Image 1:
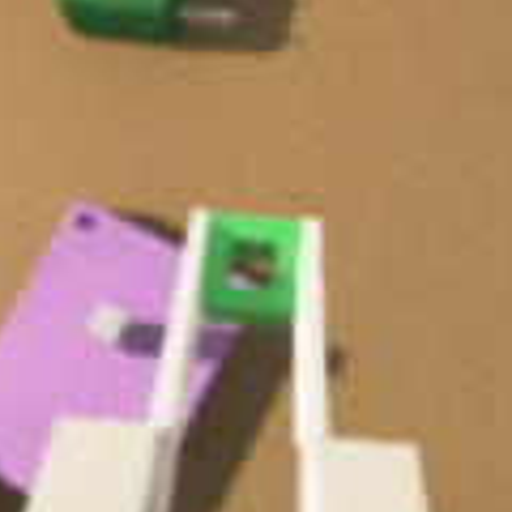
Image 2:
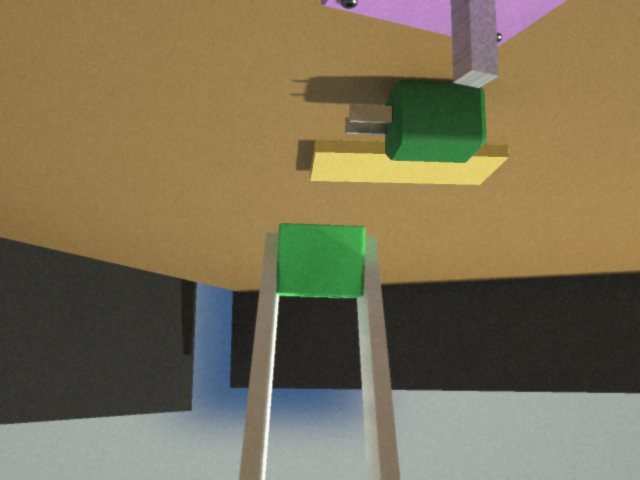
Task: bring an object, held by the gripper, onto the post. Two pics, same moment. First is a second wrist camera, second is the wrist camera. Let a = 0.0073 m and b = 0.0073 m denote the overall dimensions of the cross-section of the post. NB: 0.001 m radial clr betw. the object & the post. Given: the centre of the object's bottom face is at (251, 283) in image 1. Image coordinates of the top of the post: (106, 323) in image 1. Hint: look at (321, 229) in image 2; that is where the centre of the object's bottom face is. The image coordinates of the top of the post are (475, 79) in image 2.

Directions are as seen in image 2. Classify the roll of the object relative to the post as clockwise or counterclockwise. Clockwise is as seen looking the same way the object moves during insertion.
Counterclockwise
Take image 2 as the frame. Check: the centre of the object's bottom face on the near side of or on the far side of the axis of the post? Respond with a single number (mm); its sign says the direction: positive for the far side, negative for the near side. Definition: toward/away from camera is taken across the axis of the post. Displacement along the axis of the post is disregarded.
1.0
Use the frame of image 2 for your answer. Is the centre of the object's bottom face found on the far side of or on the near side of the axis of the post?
Far side
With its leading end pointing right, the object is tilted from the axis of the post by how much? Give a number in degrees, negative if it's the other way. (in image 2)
2
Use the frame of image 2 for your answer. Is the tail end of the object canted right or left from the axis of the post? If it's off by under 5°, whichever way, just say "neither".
neither
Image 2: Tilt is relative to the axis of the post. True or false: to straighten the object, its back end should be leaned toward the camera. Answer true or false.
true
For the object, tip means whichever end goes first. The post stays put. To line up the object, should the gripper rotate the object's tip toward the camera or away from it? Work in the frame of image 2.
Rotate the tip 5° away from the camera.
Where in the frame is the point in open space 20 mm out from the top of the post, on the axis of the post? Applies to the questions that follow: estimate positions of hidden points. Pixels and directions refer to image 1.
(92, 310)
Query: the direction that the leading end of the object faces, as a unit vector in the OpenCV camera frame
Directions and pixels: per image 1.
[-0.02, 0.28, 0.96]
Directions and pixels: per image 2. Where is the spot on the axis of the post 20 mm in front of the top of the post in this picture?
(479, 162)
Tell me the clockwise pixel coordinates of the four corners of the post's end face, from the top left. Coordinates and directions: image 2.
(453, 82), (472, 70), (498, 76), (479, 88)
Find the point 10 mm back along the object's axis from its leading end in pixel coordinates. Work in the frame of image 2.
(319, 273)
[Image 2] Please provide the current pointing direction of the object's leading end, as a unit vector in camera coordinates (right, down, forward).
[0.03, -0.99, 0.11]
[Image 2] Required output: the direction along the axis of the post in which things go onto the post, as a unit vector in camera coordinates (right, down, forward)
[0.01, -0.98, 0.19]
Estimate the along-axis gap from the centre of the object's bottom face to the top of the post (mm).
34.6 mm
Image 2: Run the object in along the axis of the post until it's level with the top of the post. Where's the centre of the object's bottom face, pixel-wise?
(321, 87)
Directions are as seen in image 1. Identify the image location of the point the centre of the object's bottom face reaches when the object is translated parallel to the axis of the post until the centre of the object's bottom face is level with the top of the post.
(253, 309)
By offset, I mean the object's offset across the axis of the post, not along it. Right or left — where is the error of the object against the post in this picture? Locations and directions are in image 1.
Right
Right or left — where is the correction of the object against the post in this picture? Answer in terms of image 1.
Left
